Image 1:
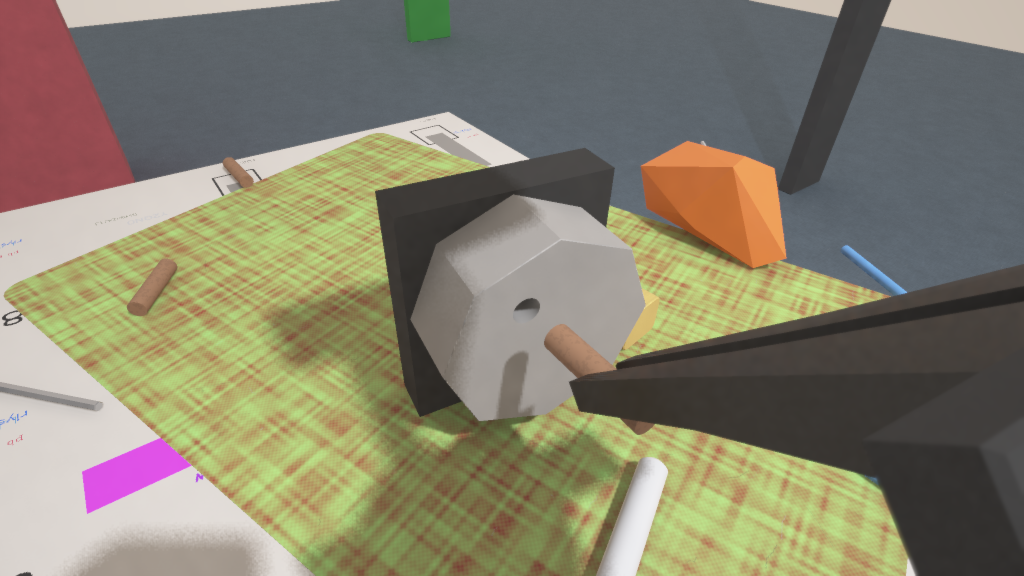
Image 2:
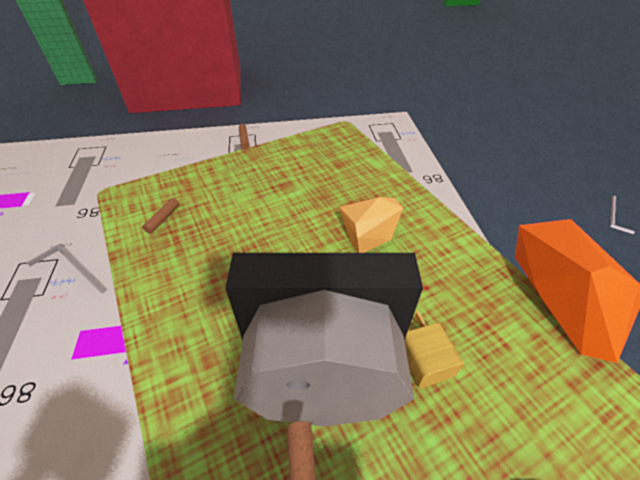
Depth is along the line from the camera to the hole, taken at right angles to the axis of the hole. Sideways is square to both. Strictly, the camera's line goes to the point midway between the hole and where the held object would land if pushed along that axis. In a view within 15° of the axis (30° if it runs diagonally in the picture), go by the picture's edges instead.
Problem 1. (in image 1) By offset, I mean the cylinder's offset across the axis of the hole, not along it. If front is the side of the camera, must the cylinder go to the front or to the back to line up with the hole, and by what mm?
To the back, 0.9 mm.
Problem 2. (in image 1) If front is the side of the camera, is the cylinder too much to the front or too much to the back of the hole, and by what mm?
Too much to the front, 0.9 mm.
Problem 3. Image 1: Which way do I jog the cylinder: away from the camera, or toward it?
away
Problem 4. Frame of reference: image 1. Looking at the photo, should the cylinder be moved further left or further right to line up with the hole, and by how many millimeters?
Further left, 2.1 mm
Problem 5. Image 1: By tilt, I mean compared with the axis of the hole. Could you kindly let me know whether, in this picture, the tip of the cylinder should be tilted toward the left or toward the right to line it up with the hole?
The tip should be tilted toward the right.
